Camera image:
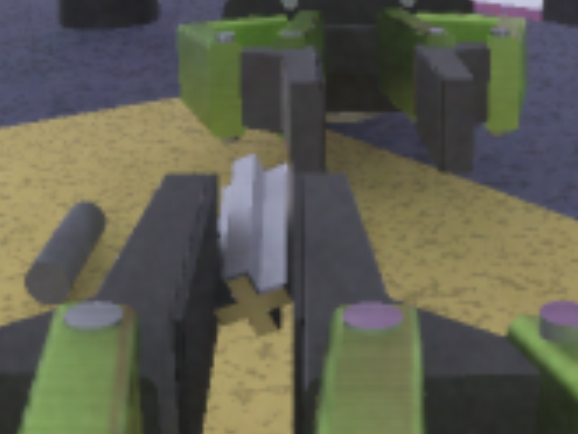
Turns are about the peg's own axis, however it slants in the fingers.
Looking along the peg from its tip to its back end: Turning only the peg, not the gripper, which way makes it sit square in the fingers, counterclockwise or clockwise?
Counterclockwise
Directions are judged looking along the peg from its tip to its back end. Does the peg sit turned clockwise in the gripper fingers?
Yes
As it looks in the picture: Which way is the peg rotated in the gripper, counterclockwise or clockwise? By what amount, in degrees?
Counterclockwise, 24.0°
